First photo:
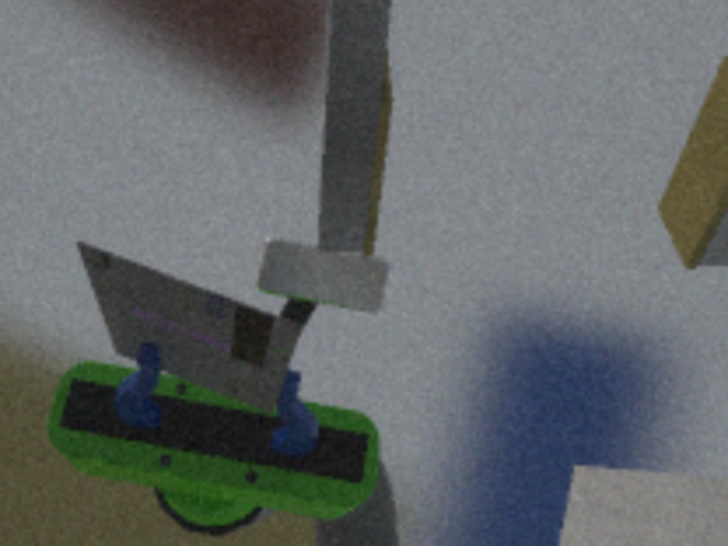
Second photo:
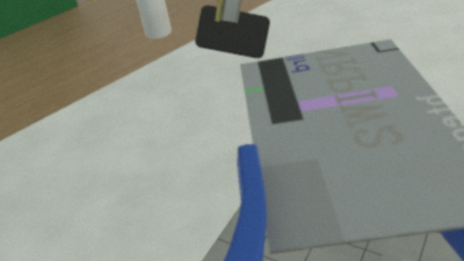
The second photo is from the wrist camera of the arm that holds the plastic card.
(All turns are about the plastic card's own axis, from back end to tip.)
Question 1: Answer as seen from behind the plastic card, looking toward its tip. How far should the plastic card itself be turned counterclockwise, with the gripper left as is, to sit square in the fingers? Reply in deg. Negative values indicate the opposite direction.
-10.6

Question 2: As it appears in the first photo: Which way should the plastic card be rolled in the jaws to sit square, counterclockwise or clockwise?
counterclockwise

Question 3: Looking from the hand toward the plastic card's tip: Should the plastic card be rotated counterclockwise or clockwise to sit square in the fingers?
clockwise
